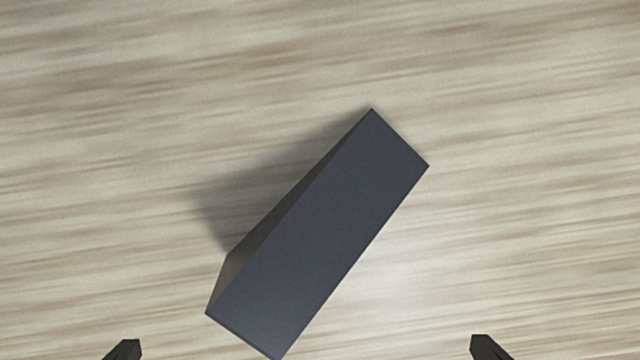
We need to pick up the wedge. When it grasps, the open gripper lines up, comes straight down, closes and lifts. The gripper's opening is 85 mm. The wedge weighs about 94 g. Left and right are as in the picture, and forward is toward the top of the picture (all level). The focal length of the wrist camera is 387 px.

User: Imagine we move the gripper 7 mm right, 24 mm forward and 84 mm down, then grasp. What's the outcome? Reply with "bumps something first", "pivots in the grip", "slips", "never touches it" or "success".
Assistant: slips
